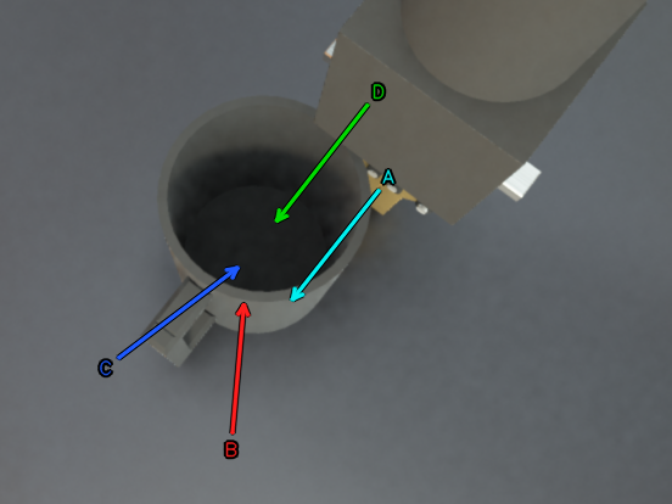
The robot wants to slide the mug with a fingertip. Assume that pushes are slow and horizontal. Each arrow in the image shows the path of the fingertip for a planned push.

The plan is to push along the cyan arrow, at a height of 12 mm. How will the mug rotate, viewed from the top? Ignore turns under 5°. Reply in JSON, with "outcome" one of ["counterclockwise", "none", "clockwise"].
{"outcome": "clockwise"}
